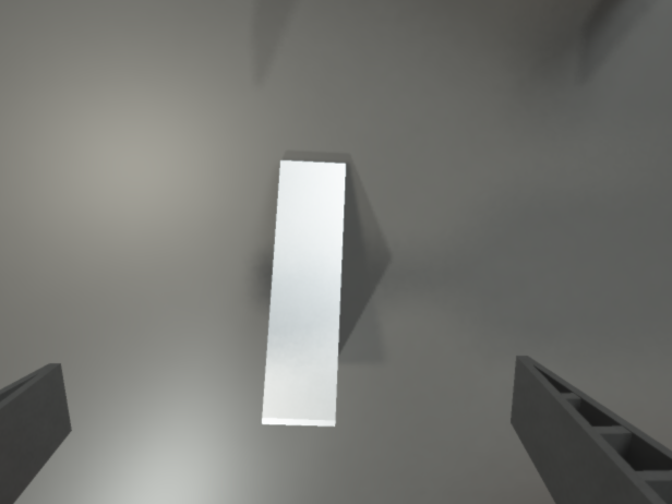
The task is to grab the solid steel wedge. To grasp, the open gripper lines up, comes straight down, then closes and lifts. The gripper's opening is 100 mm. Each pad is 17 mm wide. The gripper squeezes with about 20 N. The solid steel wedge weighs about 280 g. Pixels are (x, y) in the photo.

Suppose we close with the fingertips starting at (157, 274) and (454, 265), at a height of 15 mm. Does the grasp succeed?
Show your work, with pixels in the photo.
Way in: clear.
The fingers overlap it by 8 mm from their tips.
Width at the pads: 23 mm
Once gripped, the pads press on it about 5° from head-on.
Weight: about 280 g
Center of mass: (306, 308), 14 mm horizontally from the middle of where it's gripped
The pads can hold that.
Answer: Yes.
